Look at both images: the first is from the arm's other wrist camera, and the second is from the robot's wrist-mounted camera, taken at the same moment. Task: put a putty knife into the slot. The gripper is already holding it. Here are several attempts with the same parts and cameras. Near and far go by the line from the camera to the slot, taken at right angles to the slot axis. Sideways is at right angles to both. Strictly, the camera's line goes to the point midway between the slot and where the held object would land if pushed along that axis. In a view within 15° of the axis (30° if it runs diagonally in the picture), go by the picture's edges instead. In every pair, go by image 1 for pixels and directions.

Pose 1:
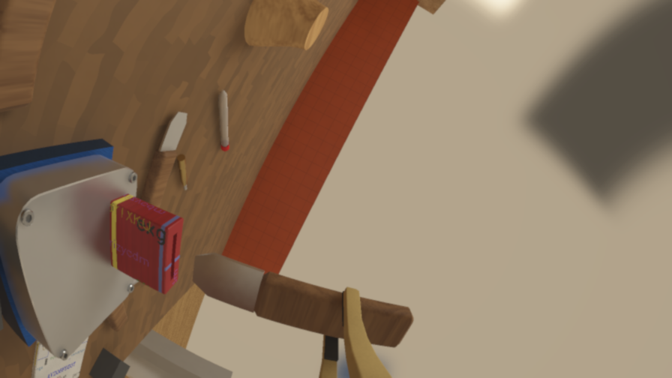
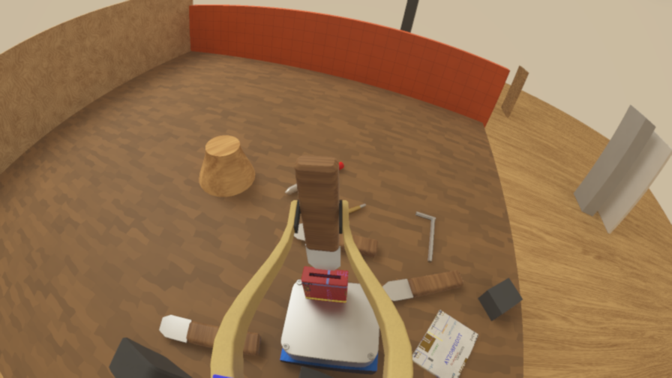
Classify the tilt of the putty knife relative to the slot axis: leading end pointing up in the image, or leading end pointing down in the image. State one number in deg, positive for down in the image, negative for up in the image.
0

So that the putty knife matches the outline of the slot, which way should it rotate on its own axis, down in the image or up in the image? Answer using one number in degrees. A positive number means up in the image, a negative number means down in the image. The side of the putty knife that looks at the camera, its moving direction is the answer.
0

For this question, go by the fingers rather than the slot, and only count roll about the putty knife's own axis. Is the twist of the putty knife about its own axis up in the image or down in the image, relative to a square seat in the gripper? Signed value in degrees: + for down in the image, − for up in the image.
-6
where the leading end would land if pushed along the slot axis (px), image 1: (172, 259)
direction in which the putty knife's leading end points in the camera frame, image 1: [-0.95, -0.31, -0.10]

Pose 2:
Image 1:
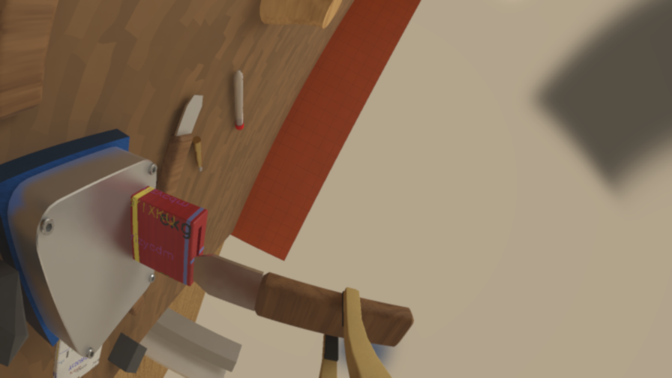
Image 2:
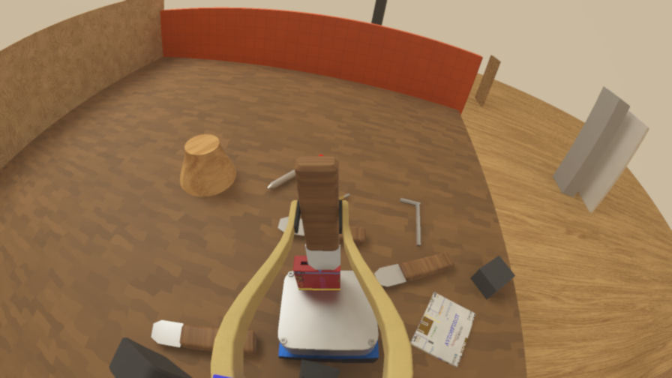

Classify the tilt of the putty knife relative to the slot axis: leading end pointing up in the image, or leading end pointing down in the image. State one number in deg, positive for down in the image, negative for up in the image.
0

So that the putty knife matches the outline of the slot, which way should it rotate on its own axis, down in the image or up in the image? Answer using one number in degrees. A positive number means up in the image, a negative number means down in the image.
0

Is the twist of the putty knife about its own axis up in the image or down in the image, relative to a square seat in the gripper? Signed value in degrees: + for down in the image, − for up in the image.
0
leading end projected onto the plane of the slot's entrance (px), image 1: (191, 267)
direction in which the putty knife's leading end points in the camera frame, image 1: [-0.95, -0.31, -0.10]
